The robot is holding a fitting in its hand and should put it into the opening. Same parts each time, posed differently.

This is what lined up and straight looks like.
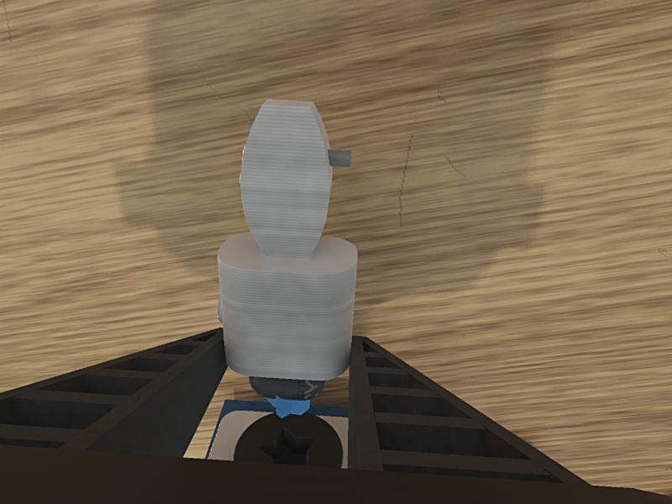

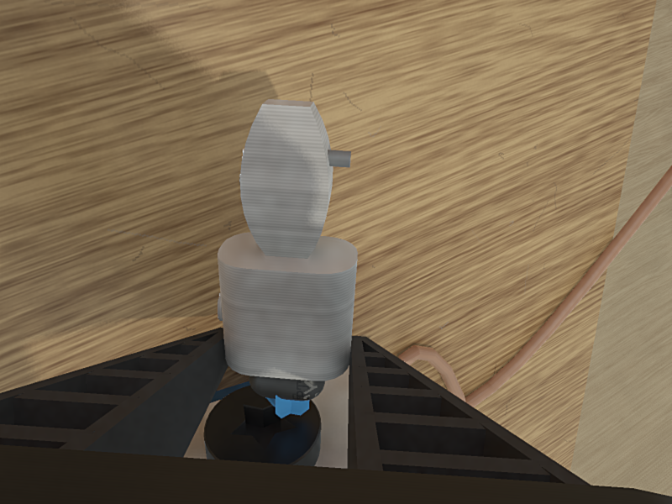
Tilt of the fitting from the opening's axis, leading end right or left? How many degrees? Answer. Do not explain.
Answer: 0 degrees
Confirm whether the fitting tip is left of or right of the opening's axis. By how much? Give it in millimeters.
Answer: right, 6.7 mm
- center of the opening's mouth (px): [263, 422]

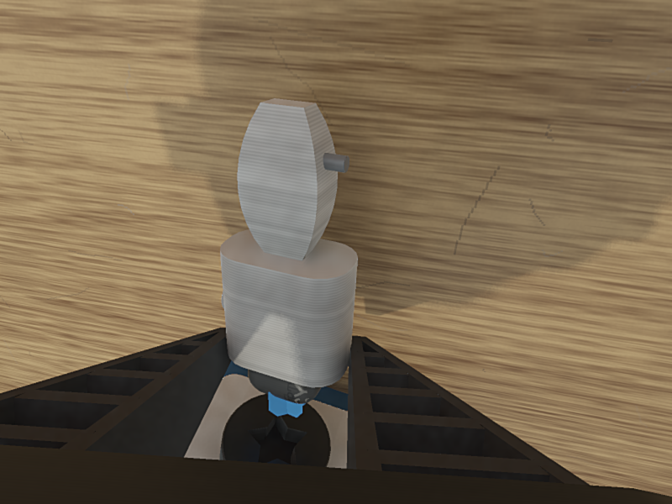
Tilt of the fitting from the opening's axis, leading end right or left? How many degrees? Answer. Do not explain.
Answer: right, 12 degrees
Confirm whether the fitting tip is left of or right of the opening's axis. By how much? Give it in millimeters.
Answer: right, 0.4 mm
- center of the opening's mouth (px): [277, 440]

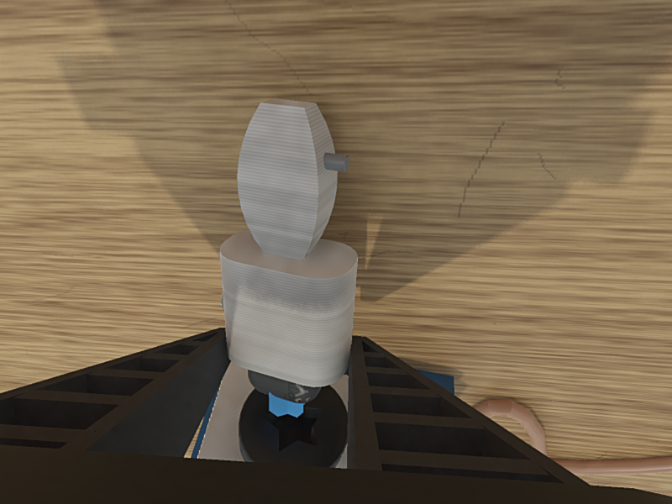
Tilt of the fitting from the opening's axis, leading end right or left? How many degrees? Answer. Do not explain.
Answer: right, 8 degrees
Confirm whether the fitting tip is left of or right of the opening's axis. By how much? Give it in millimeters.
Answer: left, 2.4 mm
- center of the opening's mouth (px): [295, 422]
